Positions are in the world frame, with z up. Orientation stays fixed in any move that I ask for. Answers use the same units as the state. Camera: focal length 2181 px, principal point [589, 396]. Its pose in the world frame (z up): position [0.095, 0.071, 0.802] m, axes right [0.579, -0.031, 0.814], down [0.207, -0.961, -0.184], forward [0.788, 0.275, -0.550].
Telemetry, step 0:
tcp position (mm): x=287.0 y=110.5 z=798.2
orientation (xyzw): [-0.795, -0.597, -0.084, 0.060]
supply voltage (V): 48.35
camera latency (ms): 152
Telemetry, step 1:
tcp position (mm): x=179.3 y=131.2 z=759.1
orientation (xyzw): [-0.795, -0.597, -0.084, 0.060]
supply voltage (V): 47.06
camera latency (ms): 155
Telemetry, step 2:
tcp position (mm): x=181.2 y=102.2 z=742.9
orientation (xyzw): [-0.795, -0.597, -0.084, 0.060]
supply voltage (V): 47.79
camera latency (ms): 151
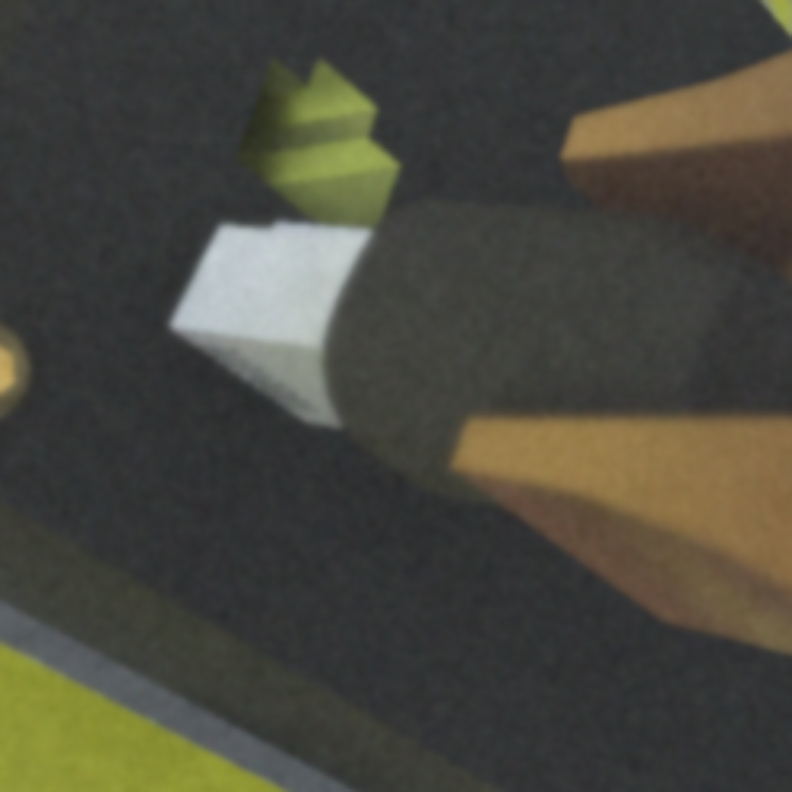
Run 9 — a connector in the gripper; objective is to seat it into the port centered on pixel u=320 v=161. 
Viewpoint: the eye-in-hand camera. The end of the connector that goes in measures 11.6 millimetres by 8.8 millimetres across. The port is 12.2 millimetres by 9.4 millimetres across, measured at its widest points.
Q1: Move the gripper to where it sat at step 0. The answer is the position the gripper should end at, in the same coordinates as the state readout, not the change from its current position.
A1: x=287.0 y=110.5 z=798.2

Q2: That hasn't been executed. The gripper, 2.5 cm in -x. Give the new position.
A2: x=156.2 y=102.2 z=742.9
